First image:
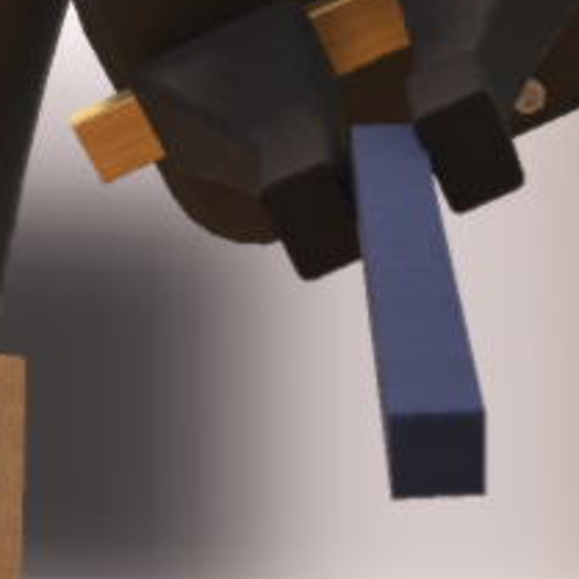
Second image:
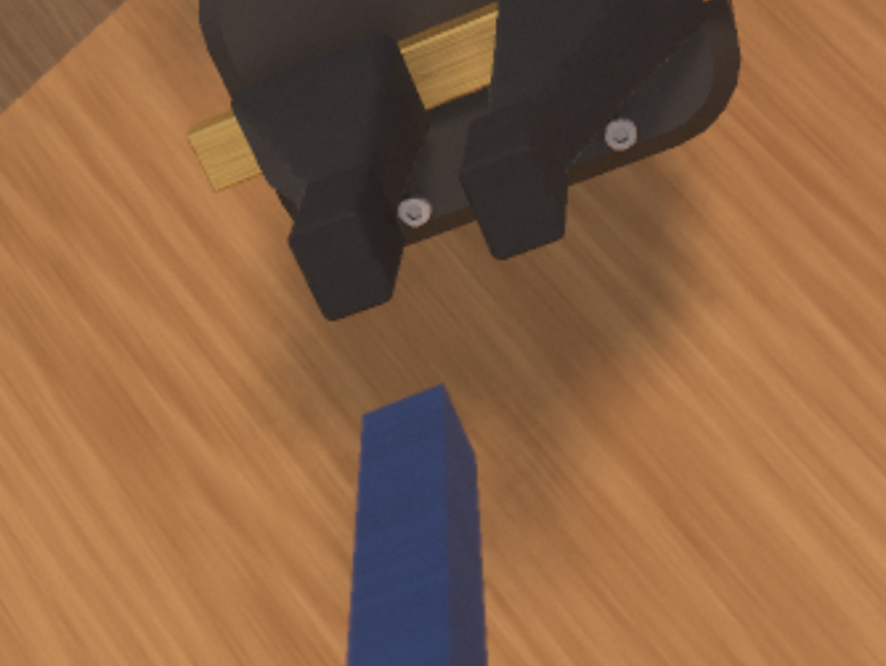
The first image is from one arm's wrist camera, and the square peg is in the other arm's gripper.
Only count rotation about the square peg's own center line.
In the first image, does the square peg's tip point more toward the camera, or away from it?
toward
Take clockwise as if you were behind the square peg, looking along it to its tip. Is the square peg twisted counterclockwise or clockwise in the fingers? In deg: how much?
23° counterclockwise
